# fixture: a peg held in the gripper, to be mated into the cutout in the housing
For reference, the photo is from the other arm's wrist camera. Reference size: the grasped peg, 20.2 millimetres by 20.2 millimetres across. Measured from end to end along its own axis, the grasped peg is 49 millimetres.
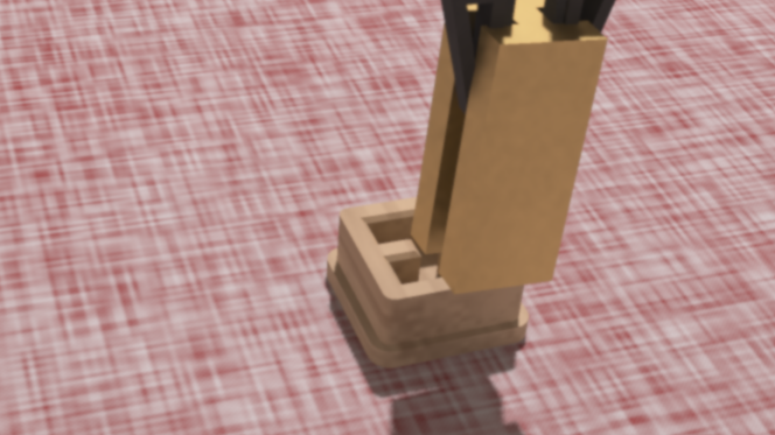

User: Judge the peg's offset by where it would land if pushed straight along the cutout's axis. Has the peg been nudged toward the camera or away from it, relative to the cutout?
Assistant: Toward it
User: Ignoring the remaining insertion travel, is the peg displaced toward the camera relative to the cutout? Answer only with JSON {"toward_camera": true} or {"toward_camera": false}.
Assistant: {"toward_camera": true}
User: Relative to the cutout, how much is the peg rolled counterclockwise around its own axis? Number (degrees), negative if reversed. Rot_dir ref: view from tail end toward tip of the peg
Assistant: 1
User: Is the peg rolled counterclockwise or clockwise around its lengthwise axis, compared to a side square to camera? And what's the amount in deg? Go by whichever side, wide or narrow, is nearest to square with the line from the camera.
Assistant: counterclockwise, 31 degrees
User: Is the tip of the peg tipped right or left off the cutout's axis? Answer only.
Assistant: left
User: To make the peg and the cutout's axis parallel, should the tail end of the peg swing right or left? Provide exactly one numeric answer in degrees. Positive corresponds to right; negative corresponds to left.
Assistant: -2
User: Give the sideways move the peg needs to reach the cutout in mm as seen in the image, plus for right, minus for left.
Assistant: -10 mm
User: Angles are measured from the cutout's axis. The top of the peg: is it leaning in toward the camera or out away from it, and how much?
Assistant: Out away from the camera, 5 degrees
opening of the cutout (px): (431, 241)
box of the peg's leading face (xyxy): [411, 224, 551, 292]
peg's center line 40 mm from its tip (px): (517, 63)
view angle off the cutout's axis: 53 degrees
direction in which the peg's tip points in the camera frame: [-0.14, 0.82, 0.56]
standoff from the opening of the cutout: 10 mm
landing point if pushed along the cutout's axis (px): (474, 300)
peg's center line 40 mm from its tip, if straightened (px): (506, 72)
